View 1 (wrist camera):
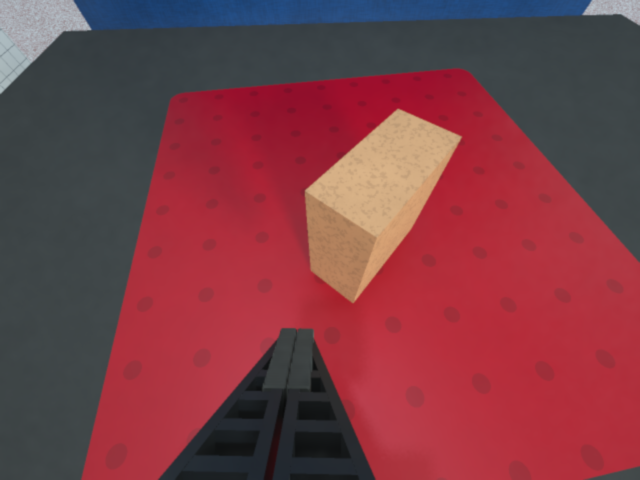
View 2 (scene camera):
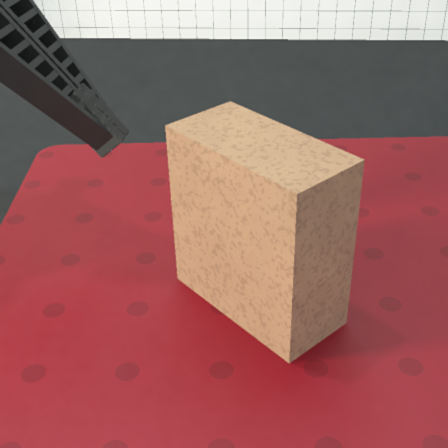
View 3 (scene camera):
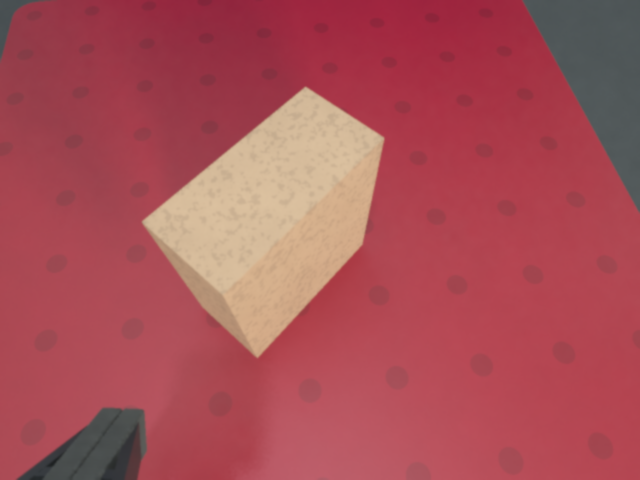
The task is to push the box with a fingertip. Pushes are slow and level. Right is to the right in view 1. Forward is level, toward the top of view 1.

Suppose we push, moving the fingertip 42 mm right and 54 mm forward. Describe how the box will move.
It slides, and turns counterclockwise by about 15° (seen from above).
